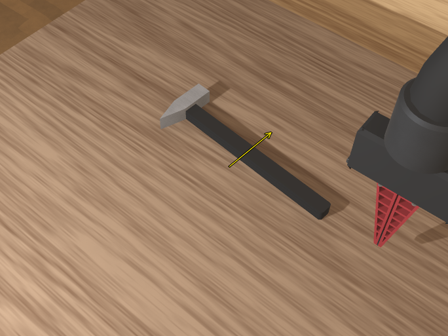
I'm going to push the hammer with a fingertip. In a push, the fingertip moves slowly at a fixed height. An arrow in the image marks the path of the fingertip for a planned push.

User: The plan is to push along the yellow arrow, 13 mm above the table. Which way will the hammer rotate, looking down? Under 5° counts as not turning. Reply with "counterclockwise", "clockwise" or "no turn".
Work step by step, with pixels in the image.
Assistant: The push goes from (229, 166) to (270, 132).
In the image, it goes mostly right.
The center of mass is at (196, 112).
The push's line passes below the center of mass.
Pushing right, below the center of mass, turns it counterclockwise.
Answer: counterclockwise
